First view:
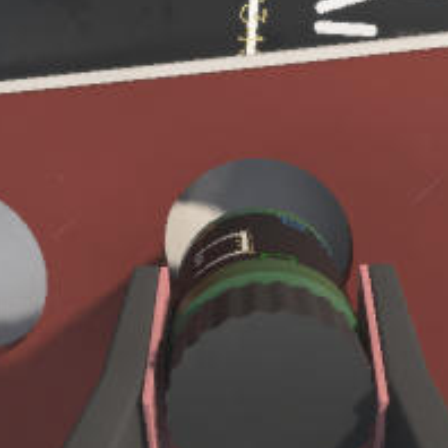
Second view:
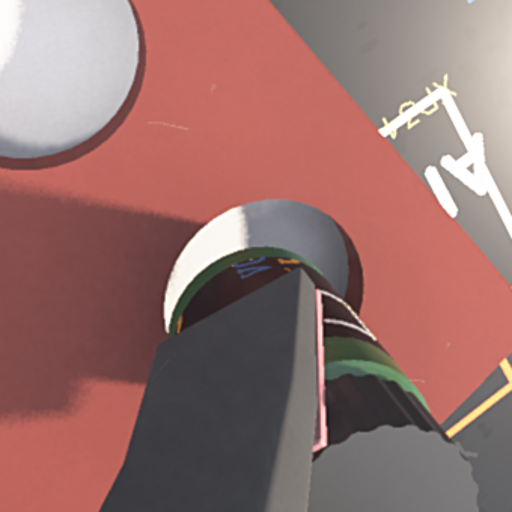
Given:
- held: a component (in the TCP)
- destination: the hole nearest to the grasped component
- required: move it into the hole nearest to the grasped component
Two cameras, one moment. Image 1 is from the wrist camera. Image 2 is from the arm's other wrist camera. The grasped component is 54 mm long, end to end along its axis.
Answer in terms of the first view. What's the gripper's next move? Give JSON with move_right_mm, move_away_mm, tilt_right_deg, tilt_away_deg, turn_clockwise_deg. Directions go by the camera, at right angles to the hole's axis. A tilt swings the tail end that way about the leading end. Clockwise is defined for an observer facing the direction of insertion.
{"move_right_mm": 0.0, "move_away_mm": -4.6, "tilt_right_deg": -2, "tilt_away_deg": -1, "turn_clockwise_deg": 0}
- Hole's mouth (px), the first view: (257,252)
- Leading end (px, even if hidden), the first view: (257,280)
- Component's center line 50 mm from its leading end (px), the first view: (269,394)
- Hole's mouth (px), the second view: (267,299)
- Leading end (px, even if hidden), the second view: (249,322)
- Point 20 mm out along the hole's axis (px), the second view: (304,350)
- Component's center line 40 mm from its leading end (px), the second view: (333,460)
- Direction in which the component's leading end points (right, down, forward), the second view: [-0.32, -0.22, 0.92]
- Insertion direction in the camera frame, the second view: [-0.31, -0.18, 0.93]
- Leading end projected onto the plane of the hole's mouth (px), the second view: (245,316)
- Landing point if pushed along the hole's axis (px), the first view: (257,276)

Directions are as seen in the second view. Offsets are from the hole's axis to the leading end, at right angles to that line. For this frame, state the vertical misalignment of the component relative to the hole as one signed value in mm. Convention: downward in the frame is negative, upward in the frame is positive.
-2.5 mm

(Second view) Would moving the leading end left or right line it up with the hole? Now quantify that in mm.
Right, 3.8 mm

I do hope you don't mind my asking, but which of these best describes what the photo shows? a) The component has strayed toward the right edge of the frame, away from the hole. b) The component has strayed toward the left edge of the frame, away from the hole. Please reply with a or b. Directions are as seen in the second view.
b
